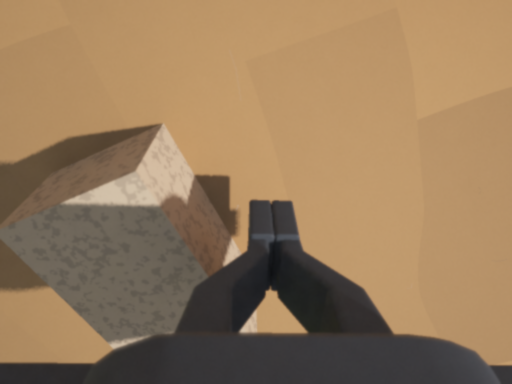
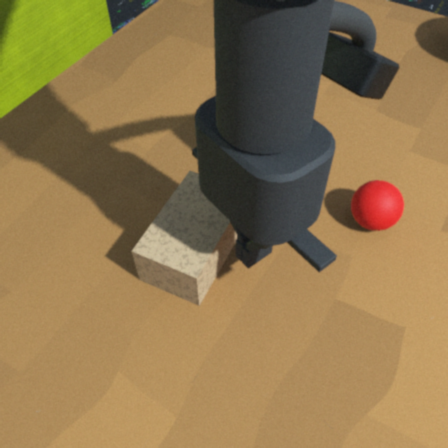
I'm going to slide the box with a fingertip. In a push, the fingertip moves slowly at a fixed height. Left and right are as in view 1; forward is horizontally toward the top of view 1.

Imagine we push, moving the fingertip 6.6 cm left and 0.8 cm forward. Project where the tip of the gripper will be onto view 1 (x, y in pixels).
(76, 211)

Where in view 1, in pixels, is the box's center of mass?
(154, 259)

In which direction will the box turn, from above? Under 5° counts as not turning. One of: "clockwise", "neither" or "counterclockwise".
counterclockwise
